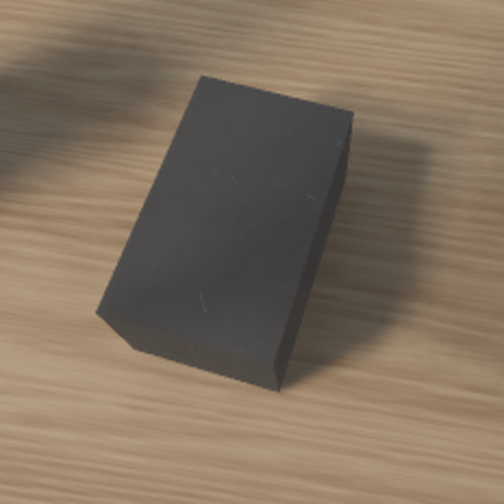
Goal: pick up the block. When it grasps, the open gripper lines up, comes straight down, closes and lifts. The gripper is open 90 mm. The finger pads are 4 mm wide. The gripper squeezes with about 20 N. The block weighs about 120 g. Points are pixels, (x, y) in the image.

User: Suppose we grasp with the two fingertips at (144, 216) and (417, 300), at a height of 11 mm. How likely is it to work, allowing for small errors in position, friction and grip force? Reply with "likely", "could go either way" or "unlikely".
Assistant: likely
